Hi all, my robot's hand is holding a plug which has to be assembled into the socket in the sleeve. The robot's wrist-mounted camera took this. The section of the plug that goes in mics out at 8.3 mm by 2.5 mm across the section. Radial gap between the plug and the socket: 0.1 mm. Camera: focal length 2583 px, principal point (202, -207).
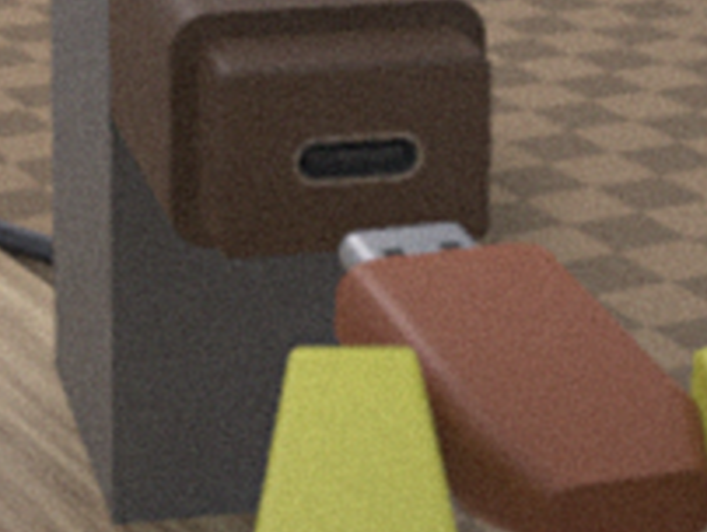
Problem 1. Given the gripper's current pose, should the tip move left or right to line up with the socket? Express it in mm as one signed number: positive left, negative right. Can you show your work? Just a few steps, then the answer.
Tip at (401, 245), socket at (358, 158)
Gap along the axis ≈ 17.4 mm
Pushed straight in, it lands at (331, 158)
Its miss has a component of 26.3 px left
Scale that way ≈ 14.2 px/mm
Offset = 26.3 / 14.2 = 1.9 mm
So: -1.9
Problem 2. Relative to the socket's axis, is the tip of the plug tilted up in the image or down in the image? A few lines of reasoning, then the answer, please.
Tip at (401, 245)
30 mm back along its center line: (609, 487)
If it were straight, that would be at (562, 448)
The difference has a component of 45.7 px down in the image
At about 18.43 px/mm, that's 45.7 / 18.43 = 2.5 mm
Its rear end leans asin(2.5 / 30) = 5° that way, so its tip points up in the image
So: Up
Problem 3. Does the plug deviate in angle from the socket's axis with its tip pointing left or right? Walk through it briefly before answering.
Tip at (401, 245)
30 mm back along its center line: (609, 487)
If it were straight, that would be at (562, 448)
The difference has a component of 49.0 px right
At about 18.77 px/mm, that's 49.0 / 18.77 = 2.6 mm
Its rear end leans asin(2.6 / 30) = 5° that way, so its tip points left
So: Left
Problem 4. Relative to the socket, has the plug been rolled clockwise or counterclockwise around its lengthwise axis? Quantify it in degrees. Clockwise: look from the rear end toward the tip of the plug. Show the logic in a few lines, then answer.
Across its tip, its midline runs from (338, 252) to (462, 238)
Matched to the socket, that would run from (338, 252) to (462, 238)
So it's rolled about 0°
So: 0°
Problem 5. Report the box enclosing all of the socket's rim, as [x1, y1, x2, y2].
[298, 136, 417, 180]
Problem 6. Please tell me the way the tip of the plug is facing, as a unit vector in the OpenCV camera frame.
[-0.28, -0.25, 0.93]
